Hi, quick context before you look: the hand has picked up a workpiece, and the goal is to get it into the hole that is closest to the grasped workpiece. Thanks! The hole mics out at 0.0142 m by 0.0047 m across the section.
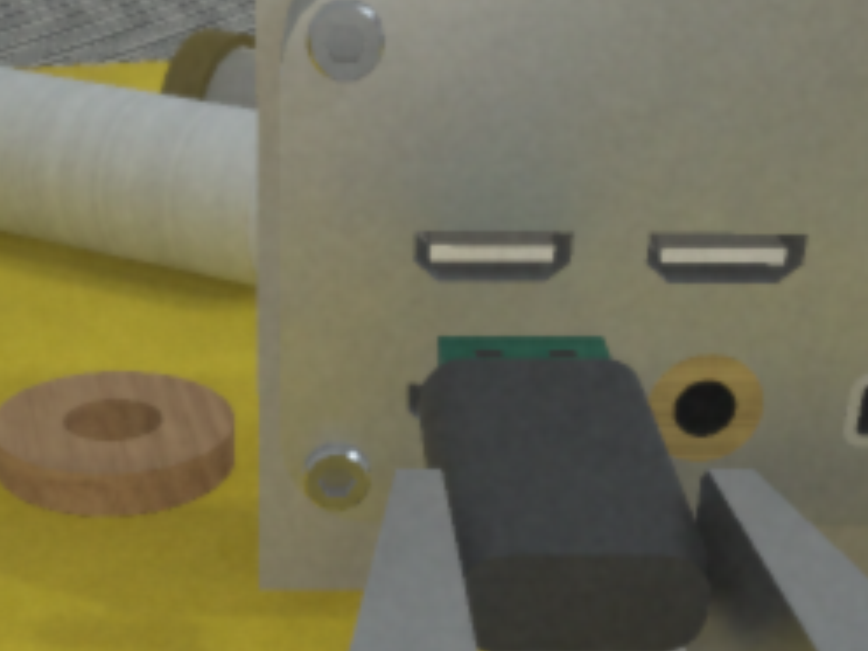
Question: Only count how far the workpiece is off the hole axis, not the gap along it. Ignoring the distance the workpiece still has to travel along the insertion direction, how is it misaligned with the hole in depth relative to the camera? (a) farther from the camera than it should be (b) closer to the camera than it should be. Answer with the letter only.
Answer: a

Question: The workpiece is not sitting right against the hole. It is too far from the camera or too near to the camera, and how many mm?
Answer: Too far from the camera, by 5 mm.
